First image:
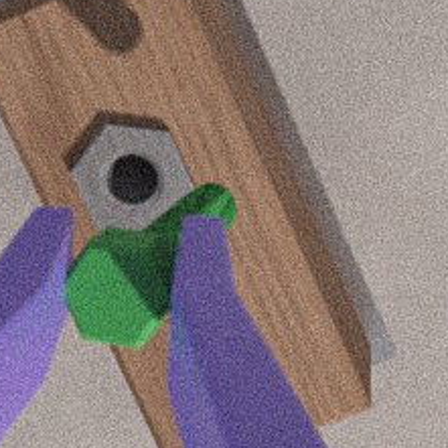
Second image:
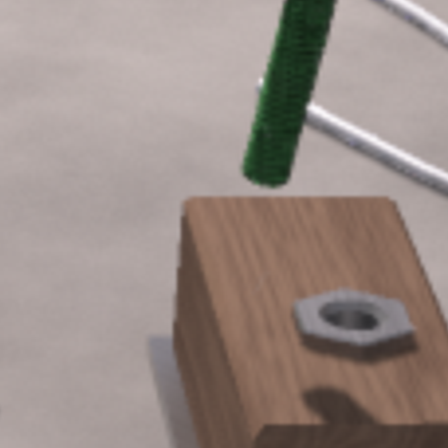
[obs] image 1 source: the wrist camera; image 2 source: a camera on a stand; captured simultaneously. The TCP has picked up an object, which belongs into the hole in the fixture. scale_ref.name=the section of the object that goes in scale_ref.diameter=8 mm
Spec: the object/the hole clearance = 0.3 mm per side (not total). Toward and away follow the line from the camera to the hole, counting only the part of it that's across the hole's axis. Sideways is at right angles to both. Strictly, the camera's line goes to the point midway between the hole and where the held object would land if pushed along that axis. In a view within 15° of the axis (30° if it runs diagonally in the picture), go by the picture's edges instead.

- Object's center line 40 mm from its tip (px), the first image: (126, 283)
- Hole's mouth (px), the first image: (131, 181)
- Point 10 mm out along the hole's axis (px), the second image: (359, 257)
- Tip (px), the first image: (212, 207)
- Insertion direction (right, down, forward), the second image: [-0.12, 0.93, 0.35]

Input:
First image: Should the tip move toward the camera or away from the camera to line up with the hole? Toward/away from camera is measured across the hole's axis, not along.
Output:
Away
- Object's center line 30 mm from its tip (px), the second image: (308, 8)

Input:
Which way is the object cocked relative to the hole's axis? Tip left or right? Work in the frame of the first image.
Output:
Right
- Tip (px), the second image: (264, 175)
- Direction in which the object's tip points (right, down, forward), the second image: [-0.28, 0.87, 0.42]
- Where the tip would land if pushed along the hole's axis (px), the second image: (254, 305)
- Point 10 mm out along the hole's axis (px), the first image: (121, 199)
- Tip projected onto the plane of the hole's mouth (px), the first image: (226, 166)
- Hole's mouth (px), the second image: (353, 314)
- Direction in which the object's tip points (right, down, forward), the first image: [0.21, -0.14, 0.97]
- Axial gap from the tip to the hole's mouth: 22 mm
